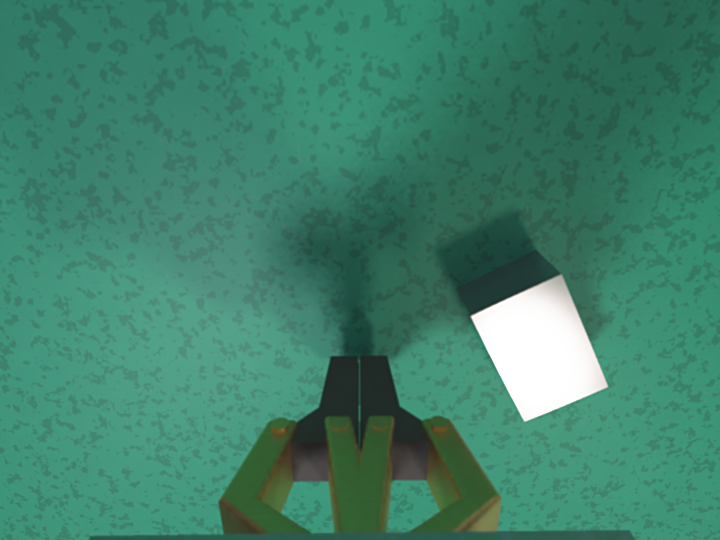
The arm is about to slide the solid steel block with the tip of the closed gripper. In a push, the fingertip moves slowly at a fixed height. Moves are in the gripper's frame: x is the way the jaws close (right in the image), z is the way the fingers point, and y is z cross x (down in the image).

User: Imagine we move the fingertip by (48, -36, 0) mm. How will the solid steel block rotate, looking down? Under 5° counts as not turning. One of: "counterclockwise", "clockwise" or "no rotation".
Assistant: clockwise

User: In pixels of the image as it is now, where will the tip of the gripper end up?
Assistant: (516, 271)

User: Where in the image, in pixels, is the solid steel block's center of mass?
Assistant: (530, 335)

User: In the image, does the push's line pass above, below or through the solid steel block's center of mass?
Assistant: Above it
